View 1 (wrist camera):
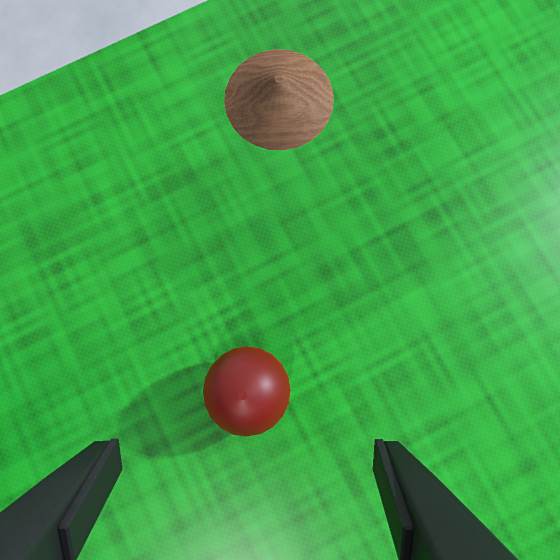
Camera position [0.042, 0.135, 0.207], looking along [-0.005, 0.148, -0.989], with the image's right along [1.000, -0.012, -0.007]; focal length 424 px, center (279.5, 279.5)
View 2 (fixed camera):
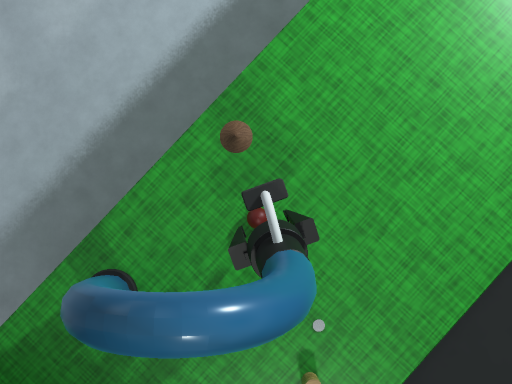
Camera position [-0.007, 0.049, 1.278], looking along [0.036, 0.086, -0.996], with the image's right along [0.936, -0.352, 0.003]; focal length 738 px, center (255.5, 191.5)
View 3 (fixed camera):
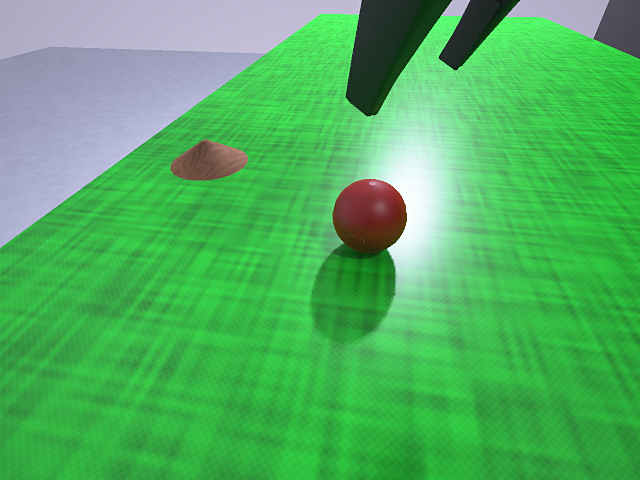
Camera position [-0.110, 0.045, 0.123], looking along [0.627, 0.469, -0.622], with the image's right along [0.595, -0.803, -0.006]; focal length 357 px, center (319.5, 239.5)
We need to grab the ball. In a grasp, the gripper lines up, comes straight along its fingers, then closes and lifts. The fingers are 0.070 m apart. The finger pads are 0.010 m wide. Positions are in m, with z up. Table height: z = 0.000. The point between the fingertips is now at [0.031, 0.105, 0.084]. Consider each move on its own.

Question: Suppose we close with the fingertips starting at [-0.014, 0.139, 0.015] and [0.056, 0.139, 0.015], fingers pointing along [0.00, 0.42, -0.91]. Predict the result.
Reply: It slips out as the fingers close.

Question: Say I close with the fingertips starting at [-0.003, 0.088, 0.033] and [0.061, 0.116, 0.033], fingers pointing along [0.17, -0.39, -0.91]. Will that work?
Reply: No
